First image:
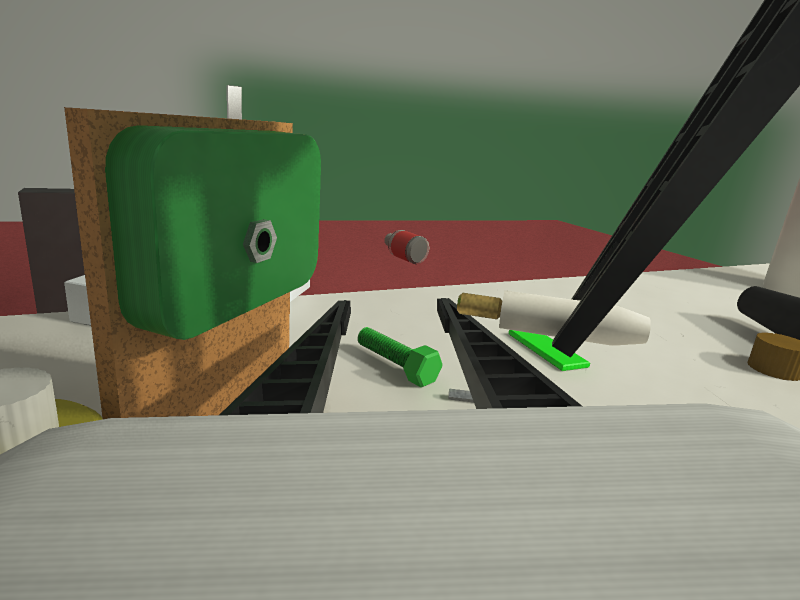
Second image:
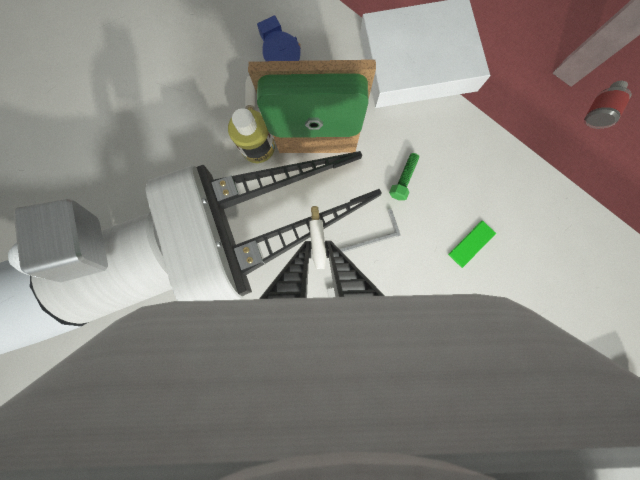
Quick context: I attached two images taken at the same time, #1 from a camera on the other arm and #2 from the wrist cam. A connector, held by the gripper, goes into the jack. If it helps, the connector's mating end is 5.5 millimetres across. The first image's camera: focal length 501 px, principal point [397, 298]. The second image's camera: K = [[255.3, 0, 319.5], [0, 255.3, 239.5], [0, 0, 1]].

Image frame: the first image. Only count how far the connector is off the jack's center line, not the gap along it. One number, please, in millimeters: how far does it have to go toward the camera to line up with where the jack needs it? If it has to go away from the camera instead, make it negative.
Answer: +2.3 mm
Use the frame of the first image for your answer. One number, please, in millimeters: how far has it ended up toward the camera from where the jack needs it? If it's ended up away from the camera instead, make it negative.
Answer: -2.3 mm
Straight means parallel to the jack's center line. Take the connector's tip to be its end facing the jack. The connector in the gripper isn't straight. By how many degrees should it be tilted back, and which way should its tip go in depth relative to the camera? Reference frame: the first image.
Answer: 5°, tip away from the camera
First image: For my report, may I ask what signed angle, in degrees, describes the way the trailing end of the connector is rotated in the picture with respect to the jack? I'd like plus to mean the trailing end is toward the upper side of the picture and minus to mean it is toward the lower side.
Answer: +3°
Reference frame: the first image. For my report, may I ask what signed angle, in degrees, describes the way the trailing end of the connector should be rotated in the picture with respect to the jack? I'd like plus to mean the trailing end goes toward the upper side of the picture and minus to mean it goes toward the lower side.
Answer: -3°
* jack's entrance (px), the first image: [263, 241]
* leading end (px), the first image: [458, 302]
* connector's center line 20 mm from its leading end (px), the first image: [538, 314]
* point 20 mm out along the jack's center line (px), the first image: [325, 253]
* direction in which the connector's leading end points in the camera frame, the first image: [-0.96, -0.14, 0.24]
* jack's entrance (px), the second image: [314, 125]
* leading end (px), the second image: [314, 206]
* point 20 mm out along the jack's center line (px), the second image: [314, 151]
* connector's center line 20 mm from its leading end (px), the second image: [317, 233]
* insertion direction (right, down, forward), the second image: [0.00, -0.99, 0.13]
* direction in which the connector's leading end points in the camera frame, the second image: [-0.10, -0.98, 0.15]
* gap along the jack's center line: 58.6 mm
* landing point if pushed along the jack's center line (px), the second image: [314, 130]
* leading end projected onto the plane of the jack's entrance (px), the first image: [264, 263]
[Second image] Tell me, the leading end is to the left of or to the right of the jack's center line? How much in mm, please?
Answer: right, 0.6 mm
